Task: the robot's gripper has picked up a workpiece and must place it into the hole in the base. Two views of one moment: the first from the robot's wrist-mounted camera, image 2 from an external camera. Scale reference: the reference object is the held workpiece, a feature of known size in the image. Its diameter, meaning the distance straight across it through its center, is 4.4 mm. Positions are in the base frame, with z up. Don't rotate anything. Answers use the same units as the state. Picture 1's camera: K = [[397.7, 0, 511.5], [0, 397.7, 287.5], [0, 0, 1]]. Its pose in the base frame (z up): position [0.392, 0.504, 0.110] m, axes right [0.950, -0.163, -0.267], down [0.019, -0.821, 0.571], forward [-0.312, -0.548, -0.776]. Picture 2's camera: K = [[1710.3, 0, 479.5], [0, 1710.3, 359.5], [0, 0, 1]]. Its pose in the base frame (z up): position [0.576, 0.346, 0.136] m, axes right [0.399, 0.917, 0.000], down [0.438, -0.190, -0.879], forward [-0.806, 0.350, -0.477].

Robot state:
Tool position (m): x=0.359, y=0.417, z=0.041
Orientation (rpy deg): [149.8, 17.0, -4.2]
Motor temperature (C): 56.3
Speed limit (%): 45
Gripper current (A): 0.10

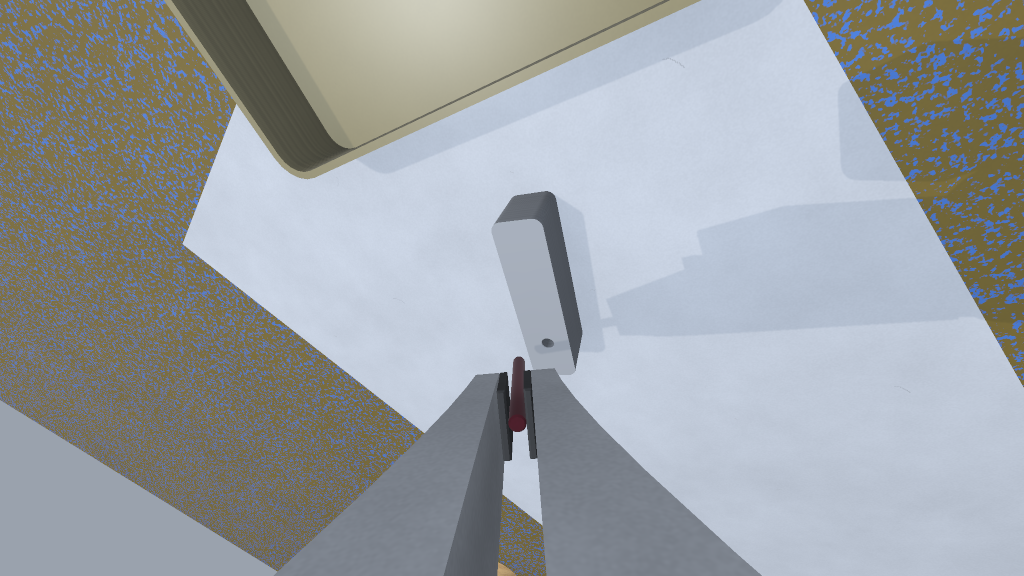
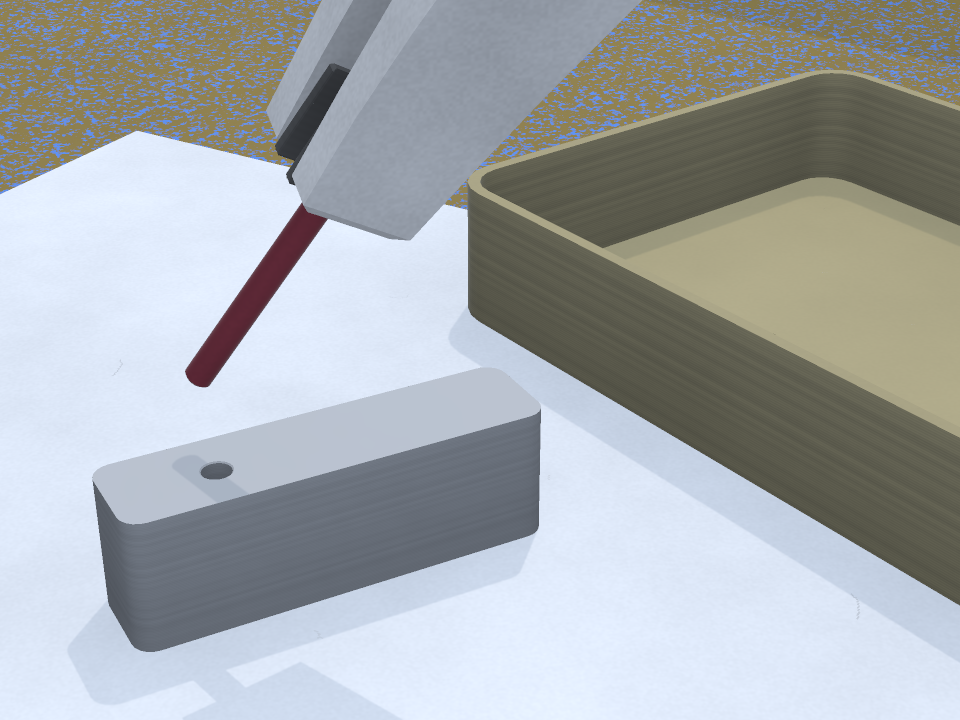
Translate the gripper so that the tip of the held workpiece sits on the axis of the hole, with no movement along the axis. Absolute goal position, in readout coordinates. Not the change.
x=0.368, y=0.417, z=0.041
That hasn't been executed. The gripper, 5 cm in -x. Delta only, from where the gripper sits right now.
x=-0.050, y=0.000, z=0.000
